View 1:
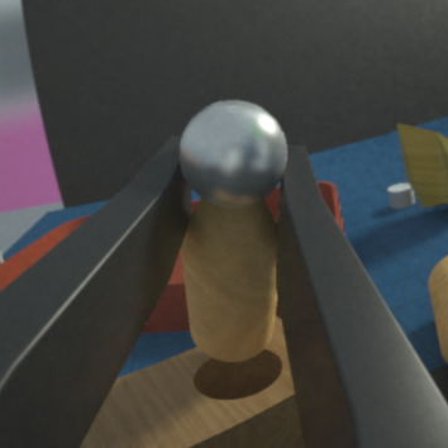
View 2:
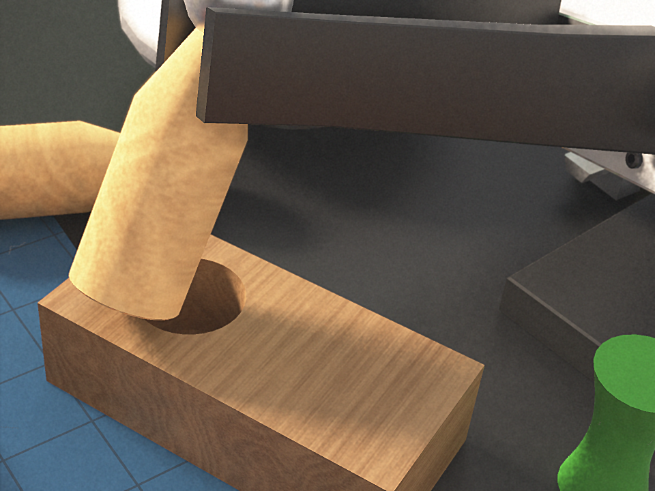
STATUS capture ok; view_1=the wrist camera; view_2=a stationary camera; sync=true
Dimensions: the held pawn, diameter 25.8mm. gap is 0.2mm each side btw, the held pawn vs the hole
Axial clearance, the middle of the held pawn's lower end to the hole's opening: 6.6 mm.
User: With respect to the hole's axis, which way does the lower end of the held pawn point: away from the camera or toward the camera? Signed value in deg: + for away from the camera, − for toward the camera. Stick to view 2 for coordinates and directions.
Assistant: -24
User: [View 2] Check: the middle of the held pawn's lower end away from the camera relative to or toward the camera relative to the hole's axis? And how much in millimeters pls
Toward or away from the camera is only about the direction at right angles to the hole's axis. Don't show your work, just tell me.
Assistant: Toward, 6.4 mm
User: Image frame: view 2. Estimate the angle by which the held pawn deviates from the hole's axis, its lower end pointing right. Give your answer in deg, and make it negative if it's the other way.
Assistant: -21
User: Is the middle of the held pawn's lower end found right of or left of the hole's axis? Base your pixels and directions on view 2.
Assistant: Left
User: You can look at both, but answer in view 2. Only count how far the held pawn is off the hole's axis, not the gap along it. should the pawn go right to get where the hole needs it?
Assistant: yes
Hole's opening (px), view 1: x=237, y=372
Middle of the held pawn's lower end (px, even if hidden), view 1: x=231, y=327
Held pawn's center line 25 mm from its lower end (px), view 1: x=231, y=282
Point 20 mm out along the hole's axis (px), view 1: x=220, y=316
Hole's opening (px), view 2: x=189, y=294
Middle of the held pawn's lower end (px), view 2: x=124, y=294
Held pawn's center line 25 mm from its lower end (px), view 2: x=163, y=192
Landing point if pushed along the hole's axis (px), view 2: x=125, y=315
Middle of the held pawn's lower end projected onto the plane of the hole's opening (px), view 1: x=236, y=344
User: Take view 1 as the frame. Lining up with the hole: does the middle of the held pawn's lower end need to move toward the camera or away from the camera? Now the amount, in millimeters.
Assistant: Toward, 15.9 mm
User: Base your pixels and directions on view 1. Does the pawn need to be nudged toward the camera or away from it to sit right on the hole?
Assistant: Toward it
